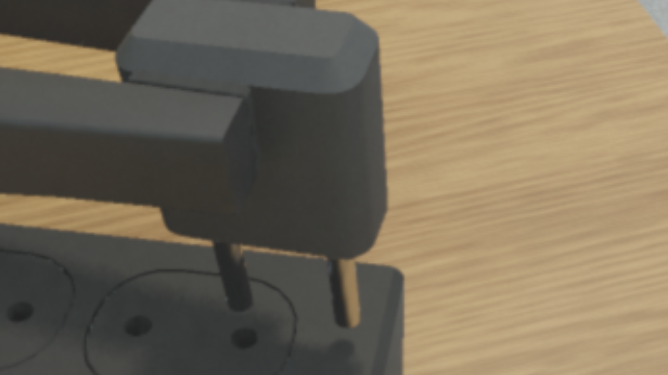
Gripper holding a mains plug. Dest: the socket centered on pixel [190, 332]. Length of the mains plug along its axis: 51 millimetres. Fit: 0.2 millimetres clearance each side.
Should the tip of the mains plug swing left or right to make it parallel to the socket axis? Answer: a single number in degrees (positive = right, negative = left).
-2
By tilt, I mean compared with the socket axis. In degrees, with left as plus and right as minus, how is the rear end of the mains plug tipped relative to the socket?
+2°
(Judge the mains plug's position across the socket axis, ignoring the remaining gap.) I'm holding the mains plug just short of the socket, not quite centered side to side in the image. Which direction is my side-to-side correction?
Leftward.
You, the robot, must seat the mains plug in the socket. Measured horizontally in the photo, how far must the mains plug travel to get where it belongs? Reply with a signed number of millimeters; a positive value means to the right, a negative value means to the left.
-17.9 mm
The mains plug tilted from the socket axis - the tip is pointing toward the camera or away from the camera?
Toward
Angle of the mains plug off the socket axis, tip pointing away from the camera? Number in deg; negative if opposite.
-2
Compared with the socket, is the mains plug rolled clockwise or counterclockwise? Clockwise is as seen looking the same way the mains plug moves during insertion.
Clockwise
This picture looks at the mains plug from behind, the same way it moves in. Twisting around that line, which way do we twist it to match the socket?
Counterclockwise.
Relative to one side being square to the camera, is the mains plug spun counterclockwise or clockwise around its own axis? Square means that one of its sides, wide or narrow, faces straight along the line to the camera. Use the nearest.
Clockwise
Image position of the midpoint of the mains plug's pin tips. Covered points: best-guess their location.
(293, 312)
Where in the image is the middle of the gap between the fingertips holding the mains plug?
(276, 88)
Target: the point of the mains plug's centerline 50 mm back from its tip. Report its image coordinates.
(244, 31)
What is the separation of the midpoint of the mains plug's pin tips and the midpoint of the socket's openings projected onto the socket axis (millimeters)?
4.4 mm
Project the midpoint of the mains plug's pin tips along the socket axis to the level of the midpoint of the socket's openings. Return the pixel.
(296, 330)
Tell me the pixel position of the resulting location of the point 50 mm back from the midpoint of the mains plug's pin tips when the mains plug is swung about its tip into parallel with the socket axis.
(256, 36)
